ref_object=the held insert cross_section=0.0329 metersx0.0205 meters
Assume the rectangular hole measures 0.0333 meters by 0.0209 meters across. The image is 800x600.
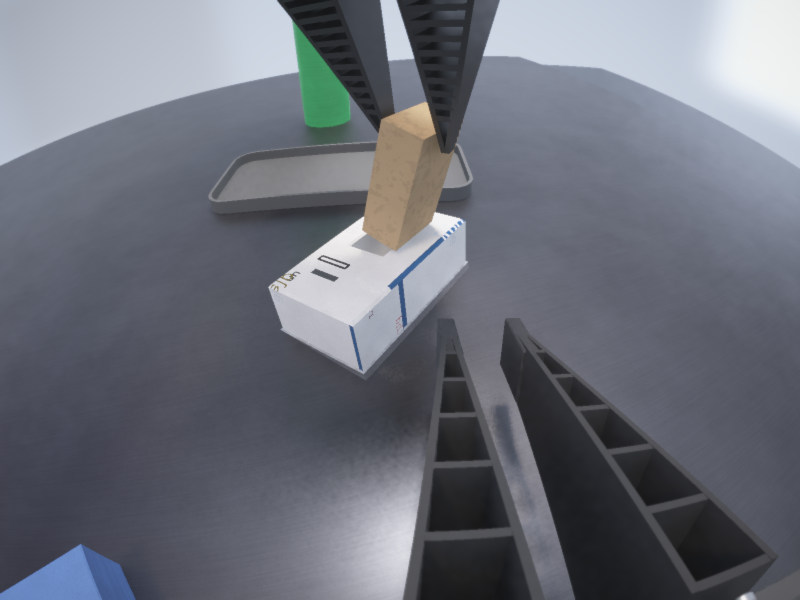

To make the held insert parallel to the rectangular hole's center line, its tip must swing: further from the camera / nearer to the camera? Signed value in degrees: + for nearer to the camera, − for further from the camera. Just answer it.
11
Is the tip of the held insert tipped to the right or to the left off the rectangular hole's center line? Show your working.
Tip at [398, 225]
50 mm back along its center line: [419, 138]
If it were straight, that would be at [388, 130]
The difference has a component of 29.4 px to the right
At about 2.29 px/mm, that's 29.4 / 2.29 = 12.8 mm
Its back end leans asin(12.8 / 50) = 15° that way, so its tip points to the left
Answer: Left
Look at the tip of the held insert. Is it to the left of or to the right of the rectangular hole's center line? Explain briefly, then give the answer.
Tip at [398, 225], rectangular hole at [385, 233]
Gap along the axis ≈ 5.2 mm
Pushed straight in, it lands at [399, 234]
Its miss has a component of 13.0 px to the right
Scale that way ≈ 1.96 px/mm
Offset = 13.0 / 1.96 = 6.6 mm
Answer: Right
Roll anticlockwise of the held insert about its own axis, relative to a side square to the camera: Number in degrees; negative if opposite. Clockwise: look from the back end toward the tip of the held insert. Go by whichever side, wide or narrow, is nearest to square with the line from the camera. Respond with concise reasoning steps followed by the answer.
Across its tip, its midline runs from [382, 216] to [414, 235]
Square to the camera, that would run from [378, 220] to [418, 230]
So it's rolled about 27° clockwise
Answer: -27
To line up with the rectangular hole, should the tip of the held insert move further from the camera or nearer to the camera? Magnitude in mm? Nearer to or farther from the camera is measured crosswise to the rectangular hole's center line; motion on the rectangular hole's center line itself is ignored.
2.3 mm further
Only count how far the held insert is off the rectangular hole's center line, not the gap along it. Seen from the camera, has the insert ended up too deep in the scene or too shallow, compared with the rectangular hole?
Too shallow
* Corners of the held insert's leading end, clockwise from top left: [361, 230], [400, 203], [432, 221], [395, 251]
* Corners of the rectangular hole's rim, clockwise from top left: [349, 244], [388, 215], [420, 223], [382, 255]
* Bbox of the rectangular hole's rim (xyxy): [349, 215, 420, 255]
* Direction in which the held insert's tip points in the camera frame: [-0.19, 0.64, 0.75]
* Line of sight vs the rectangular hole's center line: 59°
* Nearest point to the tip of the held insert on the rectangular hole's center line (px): [384, 225]
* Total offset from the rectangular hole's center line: 7.0 mm
